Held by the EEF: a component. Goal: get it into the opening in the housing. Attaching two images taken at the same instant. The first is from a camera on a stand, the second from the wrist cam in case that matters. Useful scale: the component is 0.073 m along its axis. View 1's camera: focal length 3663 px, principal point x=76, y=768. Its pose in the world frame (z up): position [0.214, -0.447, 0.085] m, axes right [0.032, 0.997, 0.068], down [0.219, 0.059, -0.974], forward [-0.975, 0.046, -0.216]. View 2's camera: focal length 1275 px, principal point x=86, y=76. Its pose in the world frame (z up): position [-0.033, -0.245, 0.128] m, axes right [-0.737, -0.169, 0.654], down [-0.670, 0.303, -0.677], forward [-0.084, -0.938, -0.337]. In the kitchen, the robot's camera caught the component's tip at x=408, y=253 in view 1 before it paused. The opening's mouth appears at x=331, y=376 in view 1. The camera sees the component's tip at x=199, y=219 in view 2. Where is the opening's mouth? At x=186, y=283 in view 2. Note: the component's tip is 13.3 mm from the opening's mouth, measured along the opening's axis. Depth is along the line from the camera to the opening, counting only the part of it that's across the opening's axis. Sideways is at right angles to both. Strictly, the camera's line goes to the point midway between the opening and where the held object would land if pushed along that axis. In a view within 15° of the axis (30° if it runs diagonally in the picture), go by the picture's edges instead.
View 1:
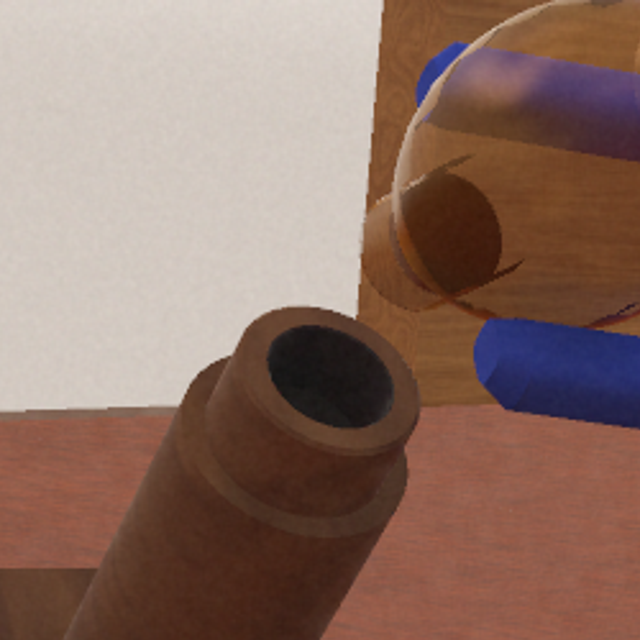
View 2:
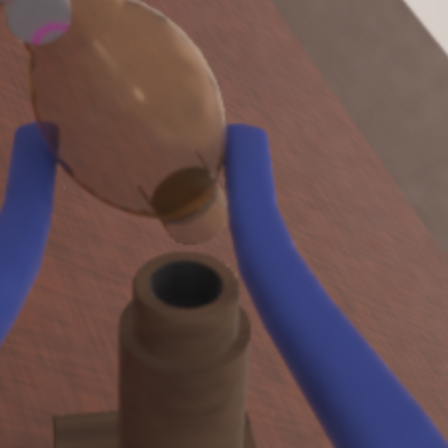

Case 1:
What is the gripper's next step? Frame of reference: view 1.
Tilt the component's back end 20° to the left and 19° away from the viewer, pivoting on its leading end. Move the component 1 mm to the left and 2 mm toward the viewer. Then push it straight in.
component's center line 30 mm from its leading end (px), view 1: x=633, y=138
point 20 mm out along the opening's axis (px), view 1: x=423, y=205
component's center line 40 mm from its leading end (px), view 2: x=71, y=16
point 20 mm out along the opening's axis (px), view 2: x=190, y=173
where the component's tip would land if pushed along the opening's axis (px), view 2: x=196, y=291
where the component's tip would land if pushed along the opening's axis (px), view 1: x=347, y=365
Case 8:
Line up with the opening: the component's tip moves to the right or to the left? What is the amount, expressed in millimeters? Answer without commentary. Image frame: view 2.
left, 2 mm
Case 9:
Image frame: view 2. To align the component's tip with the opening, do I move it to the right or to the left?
left
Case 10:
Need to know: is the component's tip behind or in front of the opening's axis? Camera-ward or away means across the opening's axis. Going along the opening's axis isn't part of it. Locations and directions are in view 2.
in front
